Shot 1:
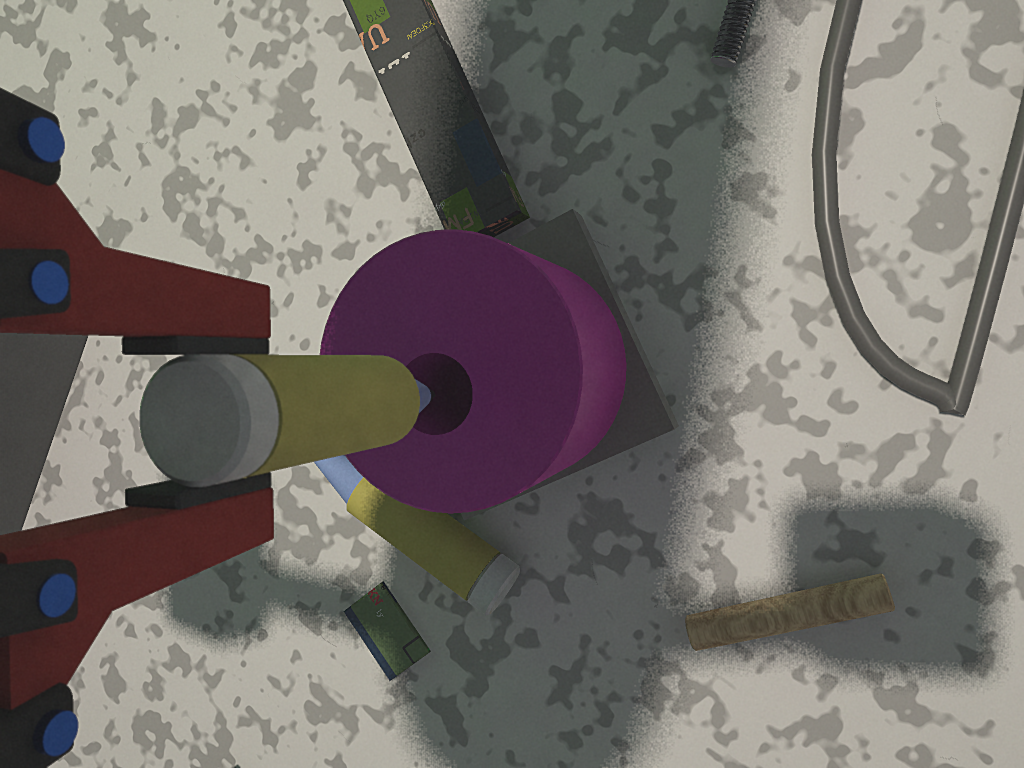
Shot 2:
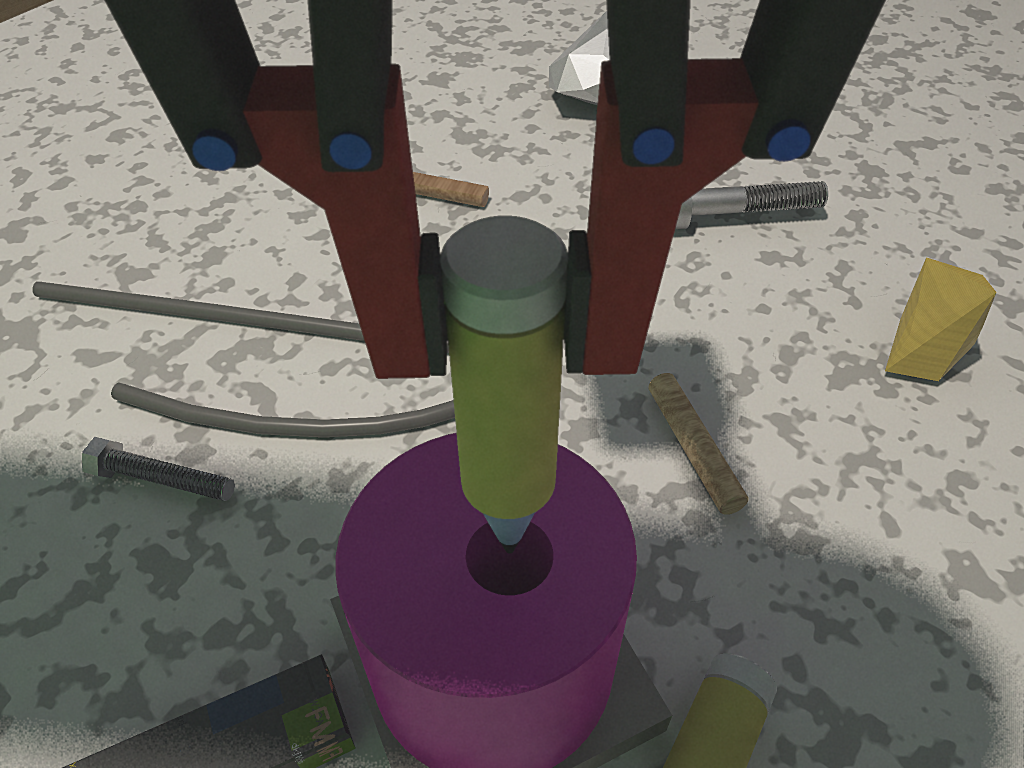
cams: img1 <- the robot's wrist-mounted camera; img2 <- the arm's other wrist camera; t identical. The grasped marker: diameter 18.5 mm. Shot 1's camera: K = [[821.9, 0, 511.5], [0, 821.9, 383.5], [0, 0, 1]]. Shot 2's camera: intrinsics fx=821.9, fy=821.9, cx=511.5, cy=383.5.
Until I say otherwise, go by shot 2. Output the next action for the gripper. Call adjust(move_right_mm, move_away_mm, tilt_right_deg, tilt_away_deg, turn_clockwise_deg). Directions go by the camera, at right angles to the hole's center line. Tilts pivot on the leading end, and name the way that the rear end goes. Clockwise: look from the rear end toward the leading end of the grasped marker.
adjust(-0.1, -0.2, 0, 0, 0)
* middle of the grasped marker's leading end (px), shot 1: (431, 394)
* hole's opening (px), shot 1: (434, 394)
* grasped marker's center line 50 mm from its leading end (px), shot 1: (322, 406)
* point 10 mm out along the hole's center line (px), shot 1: (417, 395)
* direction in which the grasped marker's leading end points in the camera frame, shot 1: [0.30, -0.03, 0.95]
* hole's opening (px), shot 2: (509, 554)
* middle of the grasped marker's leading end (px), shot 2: (509, 549)
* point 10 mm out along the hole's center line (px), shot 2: (509, 531)
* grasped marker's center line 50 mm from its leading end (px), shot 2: (507, 406)
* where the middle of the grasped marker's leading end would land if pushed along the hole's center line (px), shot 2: (509, 554)
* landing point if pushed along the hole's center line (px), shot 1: (434, 394)
